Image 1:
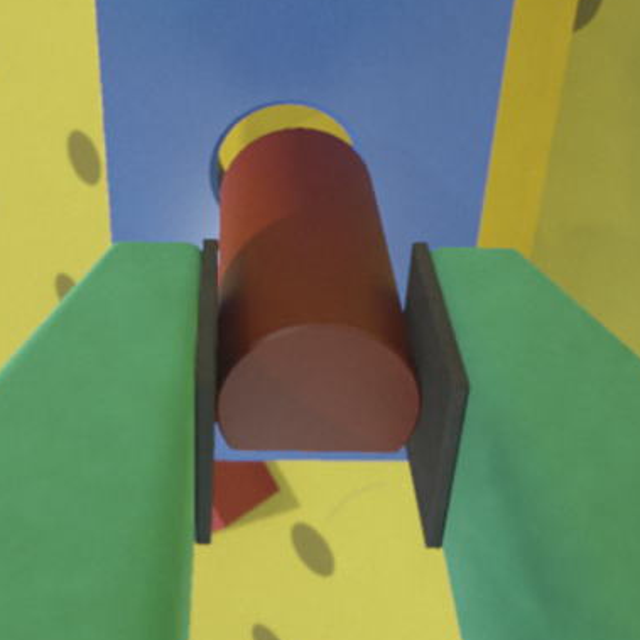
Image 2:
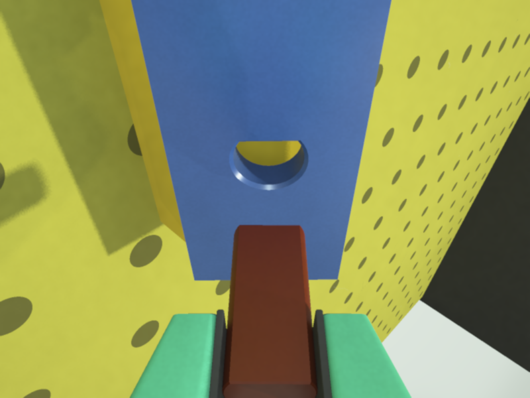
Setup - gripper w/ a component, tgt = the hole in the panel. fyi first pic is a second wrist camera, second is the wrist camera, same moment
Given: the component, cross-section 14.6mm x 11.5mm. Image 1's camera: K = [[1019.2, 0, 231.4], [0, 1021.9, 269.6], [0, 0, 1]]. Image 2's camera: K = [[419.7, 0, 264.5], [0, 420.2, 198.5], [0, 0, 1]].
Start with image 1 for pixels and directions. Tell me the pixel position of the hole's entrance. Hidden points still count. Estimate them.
(287, 173)
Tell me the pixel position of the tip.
(296, 195)
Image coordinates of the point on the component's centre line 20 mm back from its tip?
(308, 317)
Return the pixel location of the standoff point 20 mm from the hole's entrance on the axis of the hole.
(295, 267)
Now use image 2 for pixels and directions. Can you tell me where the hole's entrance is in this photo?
(268, 161)
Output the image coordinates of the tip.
(269, 237)
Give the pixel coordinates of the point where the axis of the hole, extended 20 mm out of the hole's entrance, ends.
(269, 228)
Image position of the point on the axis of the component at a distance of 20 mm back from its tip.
(269, 327)
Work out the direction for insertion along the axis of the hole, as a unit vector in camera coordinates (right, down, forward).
[0.00, -0.70, 0.71]
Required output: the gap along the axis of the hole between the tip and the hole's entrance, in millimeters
17.0
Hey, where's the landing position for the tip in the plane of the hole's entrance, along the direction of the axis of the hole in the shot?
(268, 181)
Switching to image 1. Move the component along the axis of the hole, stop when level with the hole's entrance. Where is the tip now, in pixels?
(289, 122)
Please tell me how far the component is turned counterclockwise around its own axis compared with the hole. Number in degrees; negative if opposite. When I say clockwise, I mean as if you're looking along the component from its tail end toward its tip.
-0.6
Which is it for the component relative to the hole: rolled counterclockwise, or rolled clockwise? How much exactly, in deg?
0.6° clockwise
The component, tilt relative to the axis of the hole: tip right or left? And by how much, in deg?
0.2° left
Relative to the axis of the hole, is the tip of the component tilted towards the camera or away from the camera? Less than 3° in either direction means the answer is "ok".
ok
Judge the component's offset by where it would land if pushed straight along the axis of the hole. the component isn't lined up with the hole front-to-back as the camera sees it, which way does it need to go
back, away from the camera
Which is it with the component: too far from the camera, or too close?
Too close to the camera, 6.2 mm.
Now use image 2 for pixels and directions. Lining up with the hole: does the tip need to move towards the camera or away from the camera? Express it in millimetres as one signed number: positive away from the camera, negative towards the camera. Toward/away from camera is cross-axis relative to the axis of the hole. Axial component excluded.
-6.2
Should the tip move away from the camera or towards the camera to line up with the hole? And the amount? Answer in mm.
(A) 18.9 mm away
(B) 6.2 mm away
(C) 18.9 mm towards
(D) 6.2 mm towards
D
